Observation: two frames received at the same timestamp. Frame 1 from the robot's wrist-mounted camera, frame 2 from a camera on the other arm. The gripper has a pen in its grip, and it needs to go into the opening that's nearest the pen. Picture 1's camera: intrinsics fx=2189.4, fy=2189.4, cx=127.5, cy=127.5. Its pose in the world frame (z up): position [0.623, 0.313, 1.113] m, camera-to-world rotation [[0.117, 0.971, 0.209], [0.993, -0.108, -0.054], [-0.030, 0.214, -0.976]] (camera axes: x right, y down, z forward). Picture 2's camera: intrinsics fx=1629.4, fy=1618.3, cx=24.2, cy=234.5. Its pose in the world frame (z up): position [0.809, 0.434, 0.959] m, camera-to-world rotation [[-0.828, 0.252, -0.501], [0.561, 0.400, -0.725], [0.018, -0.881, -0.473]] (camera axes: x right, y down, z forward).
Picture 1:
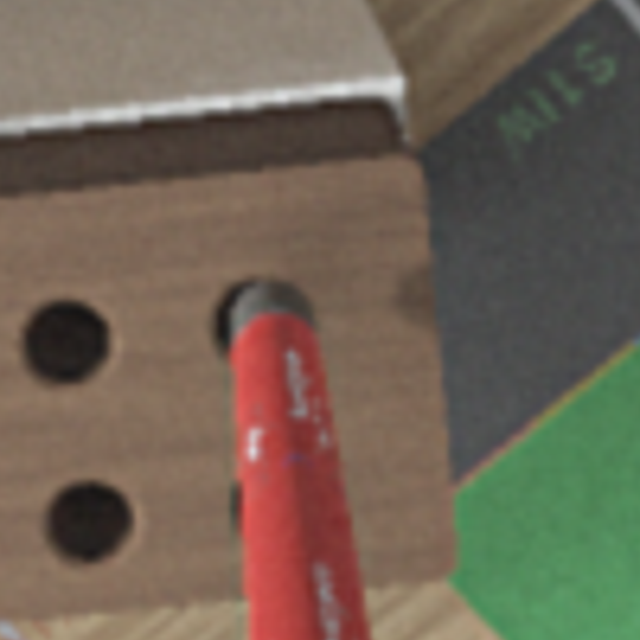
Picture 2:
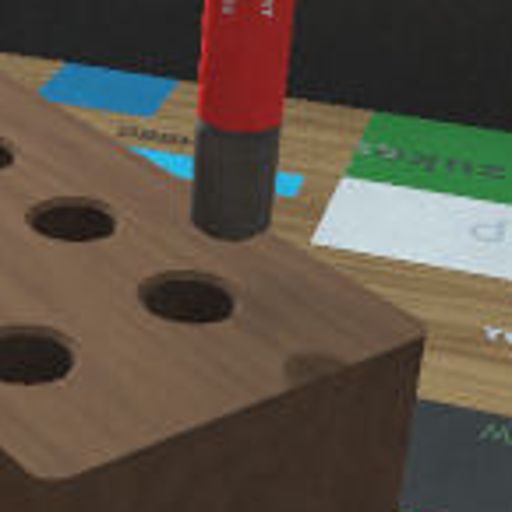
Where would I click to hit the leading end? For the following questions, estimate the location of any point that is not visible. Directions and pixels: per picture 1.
(273, 316)
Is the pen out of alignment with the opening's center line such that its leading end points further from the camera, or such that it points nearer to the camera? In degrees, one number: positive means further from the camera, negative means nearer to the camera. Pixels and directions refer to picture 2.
0
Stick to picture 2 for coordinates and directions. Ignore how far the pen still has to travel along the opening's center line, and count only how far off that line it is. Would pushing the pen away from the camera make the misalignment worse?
Yes
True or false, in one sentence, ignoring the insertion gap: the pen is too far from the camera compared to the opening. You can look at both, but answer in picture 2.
True, it is too far from the camera.
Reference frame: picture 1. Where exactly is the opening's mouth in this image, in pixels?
(260, 325)
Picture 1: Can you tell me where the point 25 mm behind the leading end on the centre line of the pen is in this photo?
(281, 389)
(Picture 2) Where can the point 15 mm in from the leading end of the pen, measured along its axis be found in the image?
(240, 104)
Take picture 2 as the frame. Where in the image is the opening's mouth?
(190, 296)
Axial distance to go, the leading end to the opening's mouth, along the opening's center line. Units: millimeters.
8.8 mm
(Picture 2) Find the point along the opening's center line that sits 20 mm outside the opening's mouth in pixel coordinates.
(202, 138)
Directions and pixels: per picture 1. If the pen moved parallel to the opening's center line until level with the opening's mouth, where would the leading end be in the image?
(270, 294)
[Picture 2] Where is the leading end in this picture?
(229, 226)
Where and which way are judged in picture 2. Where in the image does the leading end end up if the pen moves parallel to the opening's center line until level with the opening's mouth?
(223, 293)
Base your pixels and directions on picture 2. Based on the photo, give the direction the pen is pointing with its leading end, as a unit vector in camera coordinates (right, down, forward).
[-0.02, 0.88, 0.47]
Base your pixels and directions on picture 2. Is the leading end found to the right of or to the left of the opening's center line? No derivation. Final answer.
right
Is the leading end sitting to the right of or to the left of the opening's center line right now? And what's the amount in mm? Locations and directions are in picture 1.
1.5 mm right
